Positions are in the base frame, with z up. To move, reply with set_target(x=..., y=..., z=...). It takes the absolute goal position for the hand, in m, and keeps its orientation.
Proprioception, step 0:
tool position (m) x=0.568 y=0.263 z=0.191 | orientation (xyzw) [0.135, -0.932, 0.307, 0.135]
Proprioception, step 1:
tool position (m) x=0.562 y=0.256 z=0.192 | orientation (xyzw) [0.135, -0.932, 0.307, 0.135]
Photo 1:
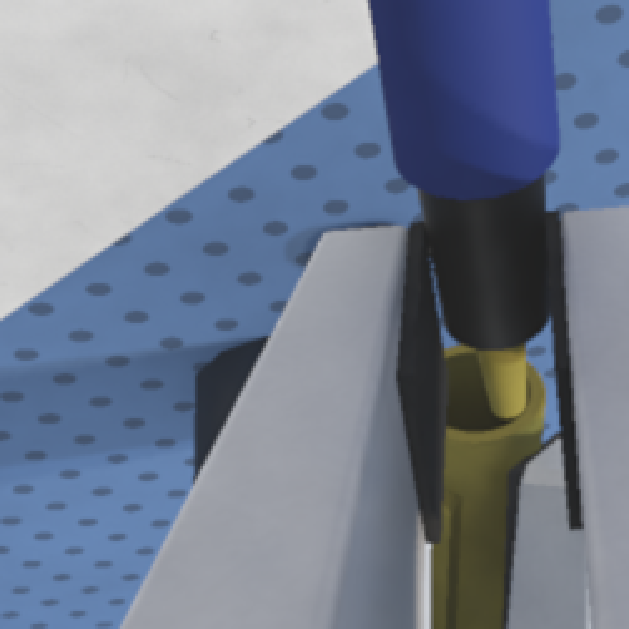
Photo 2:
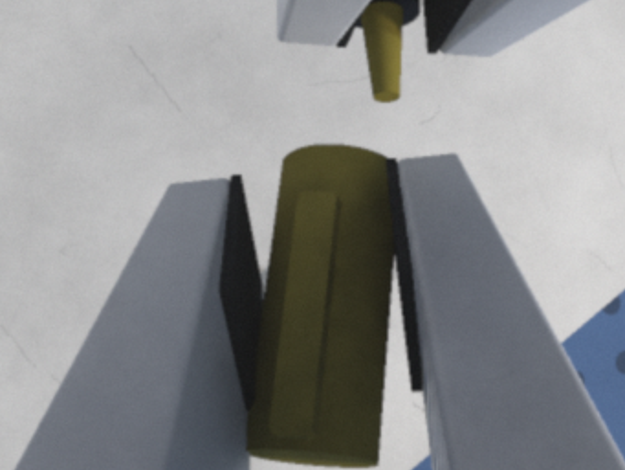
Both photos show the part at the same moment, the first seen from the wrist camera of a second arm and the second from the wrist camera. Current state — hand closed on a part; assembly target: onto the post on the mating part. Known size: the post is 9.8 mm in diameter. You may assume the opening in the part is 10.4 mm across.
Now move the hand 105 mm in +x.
set_target(x=0.667, y=0.256, z=0.192)
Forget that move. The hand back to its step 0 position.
set_target(x=0.568, y=0.263, z=0.191)
